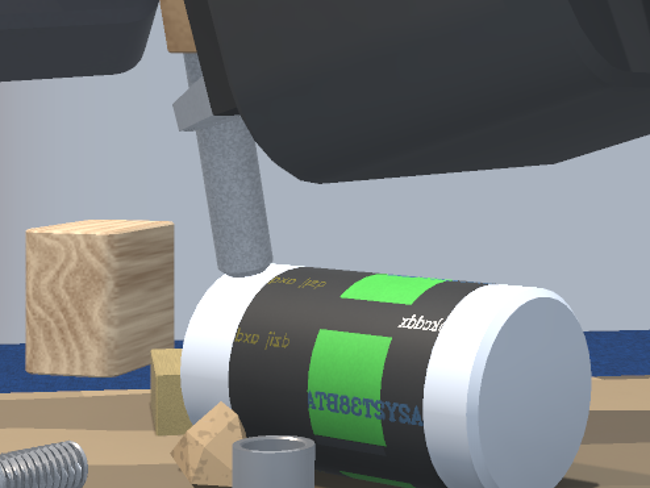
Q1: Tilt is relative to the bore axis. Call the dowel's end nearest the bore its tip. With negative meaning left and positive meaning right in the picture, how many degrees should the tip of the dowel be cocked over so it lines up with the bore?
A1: -8.5°

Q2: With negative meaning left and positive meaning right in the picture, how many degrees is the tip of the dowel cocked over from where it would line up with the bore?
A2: 8.5°

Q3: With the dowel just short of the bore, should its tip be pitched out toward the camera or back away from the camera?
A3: Out toward the camera

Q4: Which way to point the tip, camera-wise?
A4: Toward the camera.

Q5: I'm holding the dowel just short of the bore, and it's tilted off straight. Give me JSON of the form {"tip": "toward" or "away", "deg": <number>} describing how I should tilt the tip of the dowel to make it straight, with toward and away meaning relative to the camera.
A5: {"tip": "toward", "deg": 11.7}

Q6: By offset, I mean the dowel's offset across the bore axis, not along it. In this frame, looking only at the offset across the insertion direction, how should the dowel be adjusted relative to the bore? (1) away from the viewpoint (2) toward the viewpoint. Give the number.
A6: 2

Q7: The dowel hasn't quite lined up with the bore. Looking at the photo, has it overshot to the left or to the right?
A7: It has overshot to the left.

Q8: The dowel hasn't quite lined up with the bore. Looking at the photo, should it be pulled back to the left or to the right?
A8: It should be pulled back to the right.
